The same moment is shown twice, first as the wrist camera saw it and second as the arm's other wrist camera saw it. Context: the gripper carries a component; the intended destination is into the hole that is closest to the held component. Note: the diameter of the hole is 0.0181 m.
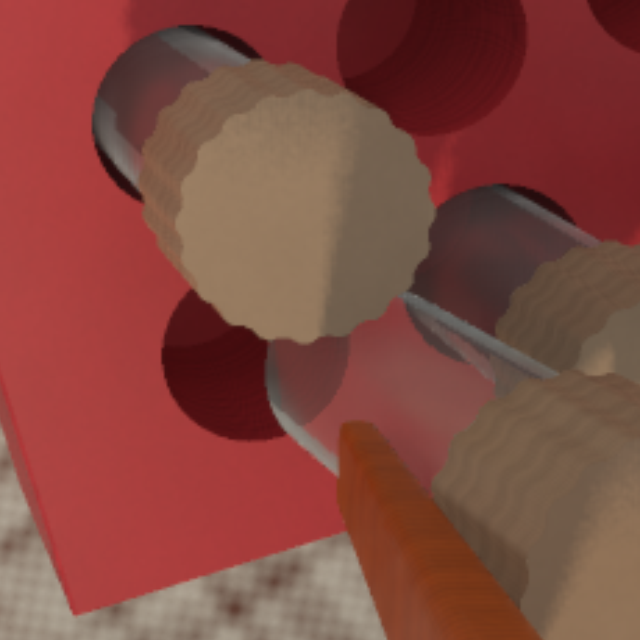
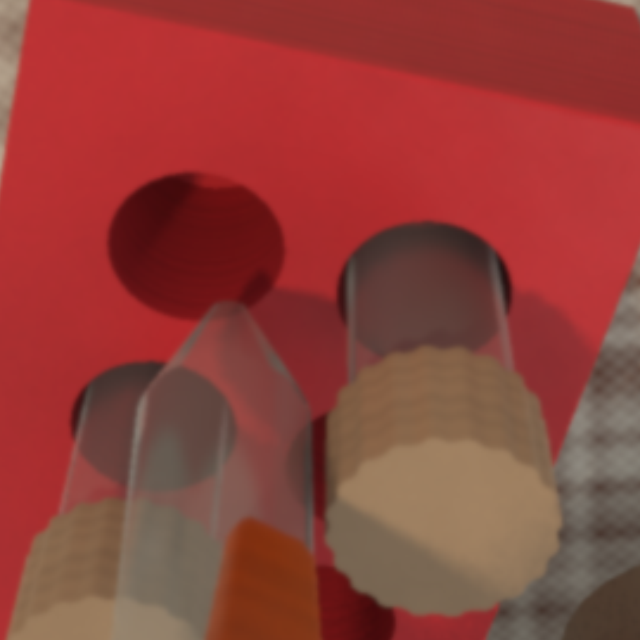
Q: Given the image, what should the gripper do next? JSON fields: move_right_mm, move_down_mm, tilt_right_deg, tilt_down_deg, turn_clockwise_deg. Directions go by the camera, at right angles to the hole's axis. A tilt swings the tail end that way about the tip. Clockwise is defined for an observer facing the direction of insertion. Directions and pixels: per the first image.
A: {"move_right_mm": -1.1, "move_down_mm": 5.0, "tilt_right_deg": -3, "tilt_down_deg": 4, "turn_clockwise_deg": 0}
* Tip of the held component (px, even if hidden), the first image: [291, 325]
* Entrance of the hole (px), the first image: [255, 351]
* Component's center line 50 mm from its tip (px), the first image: [593, 533]
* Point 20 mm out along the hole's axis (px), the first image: [328, 435]
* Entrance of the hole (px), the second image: [196, 248]
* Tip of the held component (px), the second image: [228, 316]
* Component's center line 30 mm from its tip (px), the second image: [217, 562]
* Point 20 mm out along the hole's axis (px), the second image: [176, 374]
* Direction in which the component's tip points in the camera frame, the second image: [-0.01, -0.52, 0.85]
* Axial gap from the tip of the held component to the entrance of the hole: 6.6 mm
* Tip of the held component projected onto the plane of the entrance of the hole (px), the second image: [233, 277]
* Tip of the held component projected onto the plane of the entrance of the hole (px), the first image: [269, 301]

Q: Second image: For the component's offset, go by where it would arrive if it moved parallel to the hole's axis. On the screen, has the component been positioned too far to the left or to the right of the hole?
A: It has been positioned too far to the right.

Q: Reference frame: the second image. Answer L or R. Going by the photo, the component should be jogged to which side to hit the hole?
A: L
